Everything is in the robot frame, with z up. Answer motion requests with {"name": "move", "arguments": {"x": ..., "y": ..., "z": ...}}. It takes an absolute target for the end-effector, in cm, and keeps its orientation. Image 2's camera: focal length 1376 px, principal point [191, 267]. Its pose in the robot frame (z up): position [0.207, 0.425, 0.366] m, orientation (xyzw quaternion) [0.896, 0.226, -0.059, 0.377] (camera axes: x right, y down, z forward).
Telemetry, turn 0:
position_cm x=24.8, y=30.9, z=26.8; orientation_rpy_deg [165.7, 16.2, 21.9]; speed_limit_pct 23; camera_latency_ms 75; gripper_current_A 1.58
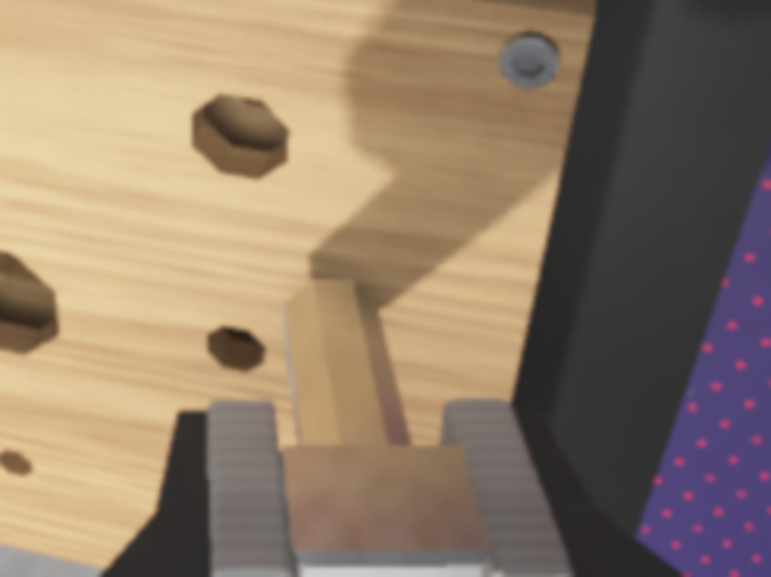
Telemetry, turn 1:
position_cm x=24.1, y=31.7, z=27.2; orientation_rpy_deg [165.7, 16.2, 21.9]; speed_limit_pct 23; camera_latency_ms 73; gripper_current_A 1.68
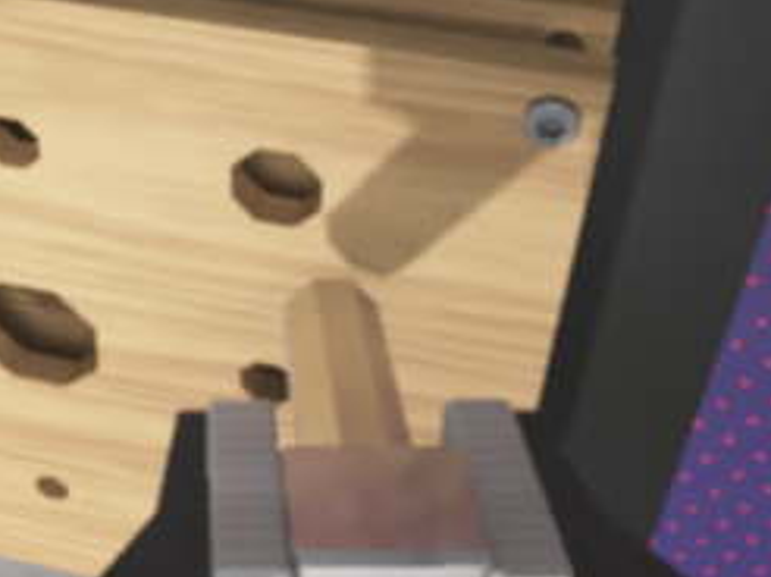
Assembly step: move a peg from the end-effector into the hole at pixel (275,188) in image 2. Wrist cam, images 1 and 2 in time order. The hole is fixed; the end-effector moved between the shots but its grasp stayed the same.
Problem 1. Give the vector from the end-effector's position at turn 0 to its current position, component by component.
x=-0.7, y=0.8, z=0.4

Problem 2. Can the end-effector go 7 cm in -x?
{"name": "move", "arguments": {"x": 17.1, "y": 31.7, "z": 27.2}}
